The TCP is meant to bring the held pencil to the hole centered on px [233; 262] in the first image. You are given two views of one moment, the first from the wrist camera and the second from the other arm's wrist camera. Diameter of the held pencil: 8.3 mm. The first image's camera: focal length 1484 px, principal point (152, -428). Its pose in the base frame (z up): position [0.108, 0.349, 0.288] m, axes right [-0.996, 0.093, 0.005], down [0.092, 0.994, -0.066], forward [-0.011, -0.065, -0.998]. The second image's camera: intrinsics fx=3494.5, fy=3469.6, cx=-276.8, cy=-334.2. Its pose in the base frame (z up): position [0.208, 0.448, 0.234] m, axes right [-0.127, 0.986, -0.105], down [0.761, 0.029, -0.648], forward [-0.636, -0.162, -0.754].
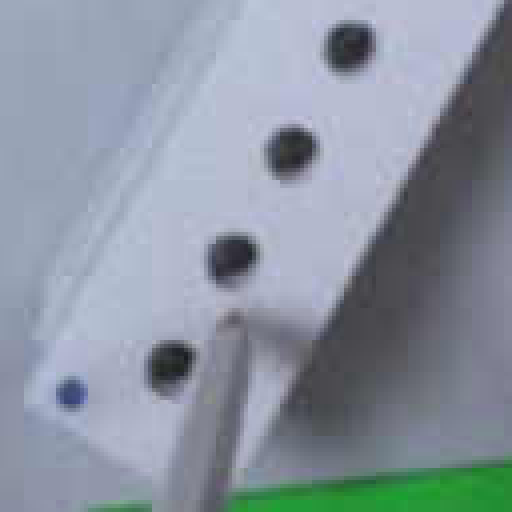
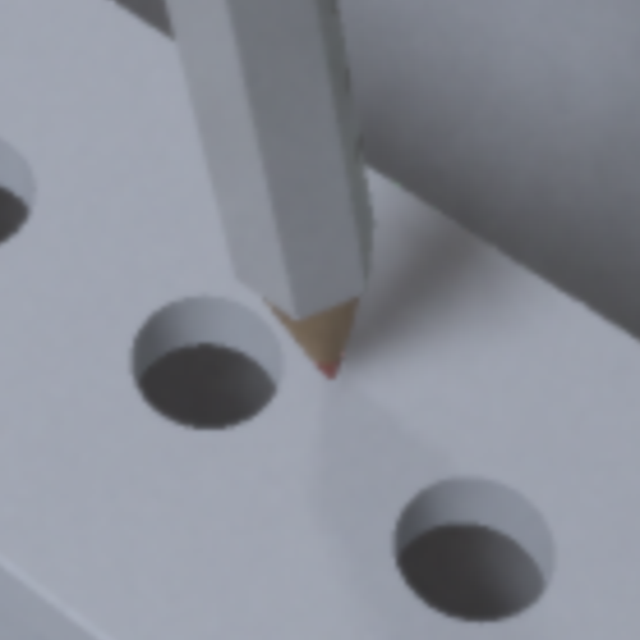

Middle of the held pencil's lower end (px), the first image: (236, 310)
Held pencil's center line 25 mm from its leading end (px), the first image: (222, 369)
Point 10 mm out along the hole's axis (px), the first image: (237, 288)
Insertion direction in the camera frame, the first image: [-0.01, 0.07, 1.00]
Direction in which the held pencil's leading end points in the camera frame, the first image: [0.13, 0.15, 0.98]
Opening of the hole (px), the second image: (206, 361)
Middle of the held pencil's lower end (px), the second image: (330, 373)
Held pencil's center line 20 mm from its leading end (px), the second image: (302, 236)
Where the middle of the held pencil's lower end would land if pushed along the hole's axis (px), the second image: (330, 375)
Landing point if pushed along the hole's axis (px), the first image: (235, 310)
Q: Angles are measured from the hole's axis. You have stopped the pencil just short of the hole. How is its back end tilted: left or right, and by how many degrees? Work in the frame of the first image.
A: Left, 7°
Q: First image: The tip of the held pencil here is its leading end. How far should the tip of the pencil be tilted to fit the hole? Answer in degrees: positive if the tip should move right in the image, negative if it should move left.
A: -7°
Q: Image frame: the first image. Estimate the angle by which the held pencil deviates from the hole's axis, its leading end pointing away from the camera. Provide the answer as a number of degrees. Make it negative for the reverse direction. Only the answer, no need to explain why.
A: 6
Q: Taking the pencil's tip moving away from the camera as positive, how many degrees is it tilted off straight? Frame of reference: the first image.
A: 6°
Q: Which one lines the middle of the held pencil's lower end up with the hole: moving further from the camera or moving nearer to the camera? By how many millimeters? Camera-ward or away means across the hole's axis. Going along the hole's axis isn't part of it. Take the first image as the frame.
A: Nearer, 7 mm
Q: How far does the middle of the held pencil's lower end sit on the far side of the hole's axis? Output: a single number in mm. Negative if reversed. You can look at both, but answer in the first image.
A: 7
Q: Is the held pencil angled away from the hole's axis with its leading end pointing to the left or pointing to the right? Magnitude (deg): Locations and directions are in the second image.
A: Right, 6°
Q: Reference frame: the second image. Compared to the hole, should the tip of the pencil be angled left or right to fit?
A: Left.
